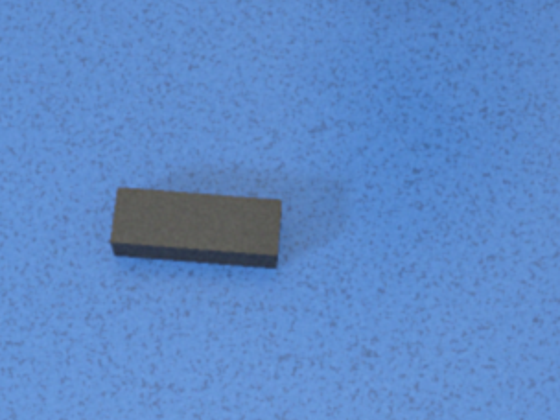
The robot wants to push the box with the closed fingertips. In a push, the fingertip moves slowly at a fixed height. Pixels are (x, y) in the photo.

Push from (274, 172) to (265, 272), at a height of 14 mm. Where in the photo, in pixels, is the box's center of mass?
(197, 228)

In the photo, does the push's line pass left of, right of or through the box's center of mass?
Right of it

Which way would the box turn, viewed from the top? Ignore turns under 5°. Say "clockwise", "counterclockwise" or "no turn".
clockwise
